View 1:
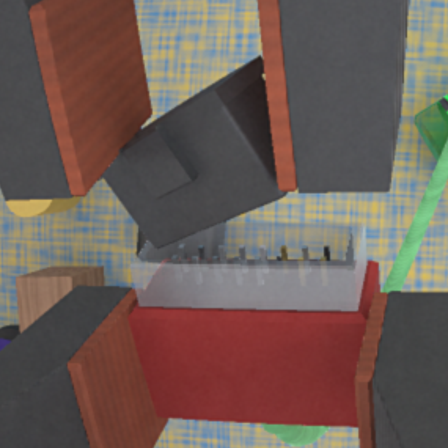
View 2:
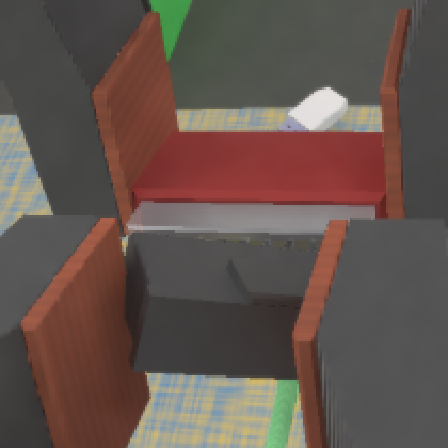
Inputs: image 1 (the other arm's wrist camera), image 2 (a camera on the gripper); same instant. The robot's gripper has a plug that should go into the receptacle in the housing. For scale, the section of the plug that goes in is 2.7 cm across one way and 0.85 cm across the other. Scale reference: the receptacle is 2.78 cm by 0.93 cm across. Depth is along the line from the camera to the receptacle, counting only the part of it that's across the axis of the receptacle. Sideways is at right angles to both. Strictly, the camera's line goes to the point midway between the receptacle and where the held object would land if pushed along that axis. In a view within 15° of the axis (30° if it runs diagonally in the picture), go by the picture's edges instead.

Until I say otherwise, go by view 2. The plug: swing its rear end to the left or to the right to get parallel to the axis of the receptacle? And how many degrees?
27 degrees left
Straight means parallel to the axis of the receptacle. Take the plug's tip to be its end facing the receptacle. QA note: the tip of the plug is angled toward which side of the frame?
Left
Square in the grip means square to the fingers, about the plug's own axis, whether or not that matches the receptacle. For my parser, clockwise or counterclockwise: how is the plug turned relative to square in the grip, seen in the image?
clockwise
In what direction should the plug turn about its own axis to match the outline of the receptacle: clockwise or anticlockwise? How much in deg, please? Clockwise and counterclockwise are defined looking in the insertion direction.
22 degrees anticlockwise
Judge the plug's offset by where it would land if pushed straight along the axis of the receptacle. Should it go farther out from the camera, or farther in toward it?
Farther out from the camera, 3.9 mm.
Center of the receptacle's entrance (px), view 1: (247,242)
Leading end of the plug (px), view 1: (230,208)
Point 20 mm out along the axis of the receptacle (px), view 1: (229,101)
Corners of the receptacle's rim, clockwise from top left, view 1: (164,225), (353,226), (344,261), (142,259)
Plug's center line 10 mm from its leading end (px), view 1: (184,143)
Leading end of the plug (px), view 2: (233,274)
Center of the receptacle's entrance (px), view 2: (248,272)
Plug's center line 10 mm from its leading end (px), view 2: (260,321)
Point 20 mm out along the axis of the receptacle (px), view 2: (210,370)
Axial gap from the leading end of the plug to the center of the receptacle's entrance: 7.3 mm
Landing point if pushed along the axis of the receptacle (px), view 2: (247,243)
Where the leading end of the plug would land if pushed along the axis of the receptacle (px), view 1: (238,258)
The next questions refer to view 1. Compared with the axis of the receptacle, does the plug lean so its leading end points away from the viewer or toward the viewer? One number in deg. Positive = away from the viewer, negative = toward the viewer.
-13
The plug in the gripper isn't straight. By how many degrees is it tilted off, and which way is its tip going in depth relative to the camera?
13°, tip toward the camera
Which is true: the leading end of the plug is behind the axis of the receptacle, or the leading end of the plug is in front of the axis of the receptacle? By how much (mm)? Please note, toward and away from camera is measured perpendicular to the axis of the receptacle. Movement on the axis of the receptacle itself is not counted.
3.9 mm in front
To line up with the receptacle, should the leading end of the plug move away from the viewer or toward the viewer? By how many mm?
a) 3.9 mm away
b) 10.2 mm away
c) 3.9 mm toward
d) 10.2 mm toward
a
